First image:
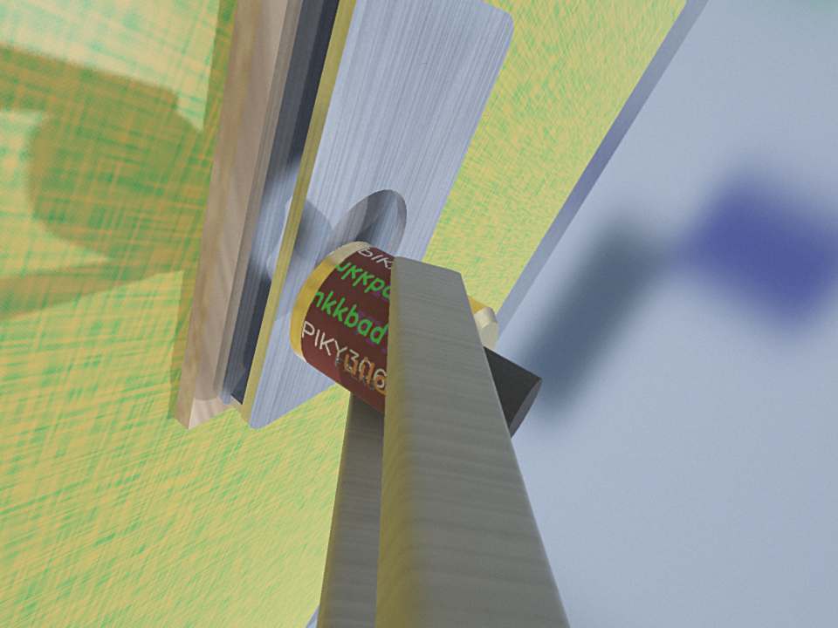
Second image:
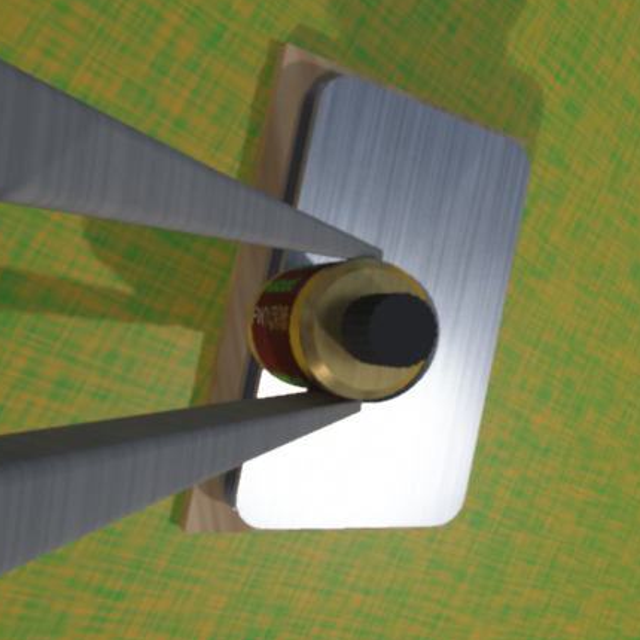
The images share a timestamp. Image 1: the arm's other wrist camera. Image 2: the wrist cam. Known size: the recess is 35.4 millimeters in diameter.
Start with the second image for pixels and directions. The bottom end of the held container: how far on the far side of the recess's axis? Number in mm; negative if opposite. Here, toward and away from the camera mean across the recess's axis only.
-21

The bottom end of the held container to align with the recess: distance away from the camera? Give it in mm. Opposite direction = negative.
+21

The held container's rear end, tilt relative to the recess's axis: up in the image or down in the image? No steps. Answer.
up

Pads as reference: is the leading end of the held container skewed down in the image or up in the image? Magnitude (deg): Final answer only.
down, 6°

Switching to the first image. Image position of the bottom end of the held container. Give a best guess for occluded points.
(331, 298)

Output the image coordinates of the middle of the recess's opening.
(361, 255)

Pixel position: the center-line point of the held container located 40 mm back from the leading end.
(497, 397)

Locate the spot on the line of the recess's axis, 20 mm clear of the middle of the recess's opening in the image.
(425, 298)

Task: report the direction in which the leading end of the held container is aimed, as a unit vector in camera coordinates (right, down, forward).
[-0.81, -0.46, 0.37]

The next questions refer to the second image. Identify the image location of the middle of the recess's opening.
(377, 335)

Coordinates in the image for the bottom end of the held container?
(308, 327)

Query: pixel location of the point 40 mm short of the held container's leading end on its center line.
(390, 329)

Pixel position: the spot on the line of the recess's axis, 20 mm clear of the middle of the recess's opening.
(415, 346)

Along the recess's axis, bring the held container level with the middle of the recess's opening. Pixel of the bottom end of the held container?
(293, 322)

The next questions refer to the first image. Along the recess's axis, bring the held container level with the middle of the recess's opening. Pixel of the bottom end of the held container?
(300, 275)
